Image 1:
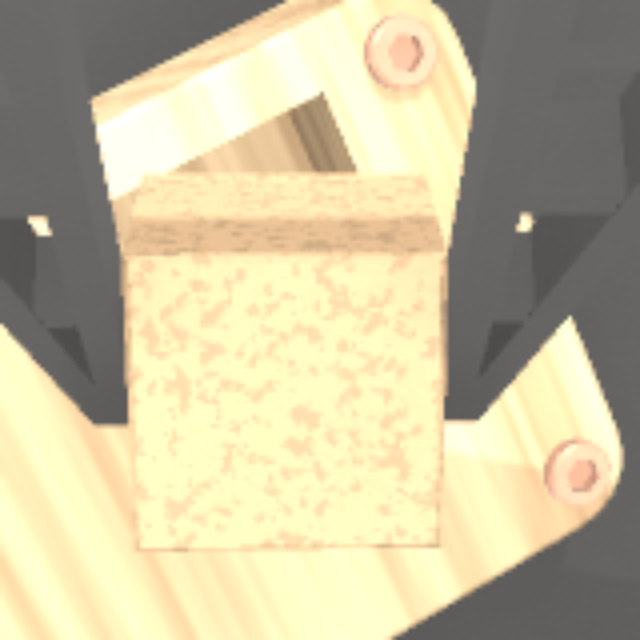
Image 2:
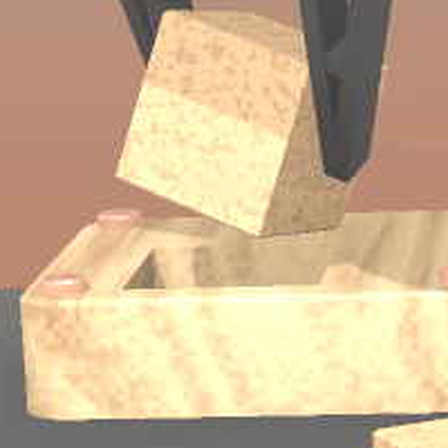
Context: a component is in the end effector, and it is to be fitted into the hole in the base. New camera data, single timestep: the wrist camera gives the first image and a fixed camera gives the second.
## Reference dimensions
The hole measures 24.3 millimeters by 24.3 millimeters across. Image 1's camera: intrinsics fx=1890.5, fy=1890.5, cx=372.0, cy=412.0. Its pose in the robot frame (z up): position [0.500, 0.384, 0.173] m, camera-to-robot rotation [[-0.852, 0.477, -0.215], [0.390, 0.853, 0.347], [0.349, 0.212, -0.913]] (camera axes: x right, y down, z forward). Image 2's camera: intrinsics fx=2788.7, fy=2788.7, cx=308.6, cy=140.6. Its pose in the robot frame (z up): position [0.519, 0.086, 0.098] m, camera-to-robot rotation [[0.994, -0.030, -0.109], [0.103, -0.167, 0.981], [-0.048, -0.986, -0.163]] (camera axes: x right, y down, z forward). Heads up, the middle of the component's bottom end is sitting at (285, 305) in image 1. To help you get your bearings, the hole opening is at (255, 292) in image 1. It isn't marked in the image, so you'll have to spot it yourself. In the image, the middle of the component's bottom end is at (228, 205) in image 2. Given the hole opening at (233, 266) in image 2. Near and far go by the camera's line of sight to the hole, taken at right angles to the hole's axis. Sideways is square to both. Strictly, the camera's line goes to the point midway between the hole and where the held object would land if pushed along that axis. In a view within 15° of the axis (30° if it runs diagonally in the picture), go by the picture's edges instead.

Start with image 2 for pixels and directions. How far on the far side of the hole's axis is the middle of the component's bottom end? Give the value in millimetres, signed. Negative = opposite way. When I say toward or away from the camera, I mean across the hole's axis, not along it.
-0.1
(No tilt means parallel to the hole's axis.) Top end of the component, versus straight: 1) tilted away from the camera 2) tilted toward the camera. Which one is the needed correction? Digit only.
1
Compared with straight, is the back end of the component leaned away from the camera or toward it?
Toward the camera
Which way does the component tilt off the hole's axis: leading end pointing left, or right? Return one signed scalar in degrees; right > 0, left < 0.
-19
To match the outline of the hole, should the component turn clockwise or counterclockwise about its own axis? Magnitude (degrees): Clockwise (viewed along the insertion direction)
23° counterclockwise
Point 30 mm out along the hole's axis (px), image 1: (385, 361)
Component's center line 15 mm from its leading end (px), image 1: (286, 372)
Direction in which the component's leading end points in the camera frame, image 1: [-0.05, -0.36, 0.93]
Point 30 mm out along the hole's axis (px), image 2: (220, 28)
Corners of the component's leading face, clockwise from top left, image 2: (119, 180), (202, 173), (334, 229), (256, 238)
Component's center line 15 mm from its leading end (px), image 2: (262, 91)
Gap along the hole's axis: 7.8 mm
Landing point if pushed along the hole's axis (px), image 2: (231, 266)
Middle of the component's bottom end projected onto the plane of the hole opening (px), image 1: (256, 290)
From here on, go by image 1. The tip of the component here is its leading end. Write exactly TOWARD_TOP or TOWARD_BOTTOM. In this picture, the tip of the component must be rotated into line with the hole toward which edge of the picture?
TOWARD_BOTTOM
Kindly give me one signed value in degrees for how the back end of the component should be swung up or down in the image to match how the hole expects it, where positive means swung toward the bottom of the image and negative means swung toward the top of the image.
-16°
